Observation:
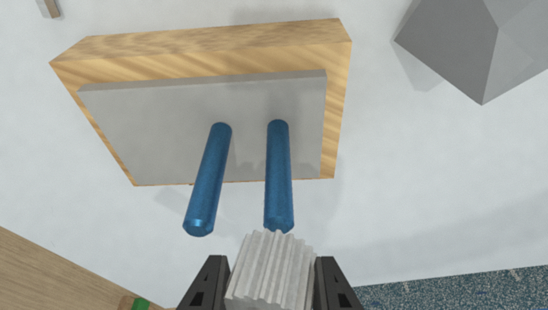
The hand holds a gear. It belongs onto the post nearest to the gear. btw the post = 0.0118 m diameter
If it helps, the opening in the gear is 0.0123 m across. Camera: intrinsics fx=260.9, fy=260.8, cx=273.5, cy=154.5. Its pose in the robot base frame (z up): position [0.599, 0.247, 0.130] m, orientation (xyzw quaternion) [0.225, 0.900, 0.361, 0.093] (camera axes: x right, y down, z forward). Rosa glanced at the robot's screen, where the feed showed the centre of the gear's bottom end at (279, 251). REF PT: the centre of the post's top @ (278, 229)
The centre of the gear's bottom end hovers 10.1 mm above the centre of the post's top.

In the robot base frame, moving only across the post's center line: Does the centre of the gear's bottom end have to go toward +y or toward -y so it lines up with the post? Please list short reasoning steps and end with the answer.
Move to the right ≈ 0.0 mm, along [-0.89, 0.46, 0.00]
Move further from the camera ≈ 2.7 mm, along [0.46, 0.89, 0.00]
y: 0.0 × 0.46 + 2.7 × 0.89 = 2.4 mm
Answer: +y
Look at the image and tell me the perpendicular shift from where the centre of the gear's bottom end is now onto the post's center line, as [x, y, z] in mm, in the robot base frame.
[1.3, 2.4, 0.0]
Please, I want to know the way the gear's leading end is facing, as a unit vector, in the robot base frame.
[-0.17, 0.15, -0.97]
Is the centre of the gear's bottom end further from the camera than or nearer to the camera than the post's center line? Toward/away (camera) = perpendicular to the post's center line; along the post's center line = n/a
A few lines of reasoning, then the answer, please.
Leading end at (279, 251), post at (278, 229)
Gap along the axis ≈ 10.1 mm
Pushed straight on, it lands at (278, 225)
Its miss has a component of 3.9 px nearer to the camera
Scale that way ≈ 1.43 px/mm
Offset = 3.9 / 1.43 = 2.7 mm
Answer: nearer
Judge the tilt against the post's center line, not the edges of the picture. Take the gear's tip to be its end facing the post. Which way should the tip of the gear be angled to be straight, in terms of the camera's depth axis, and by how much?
Toward the camera, 3°
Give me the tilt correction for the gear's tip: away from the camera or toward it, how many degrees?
Toward the camera, 3°
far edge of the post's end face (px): (278, 234)
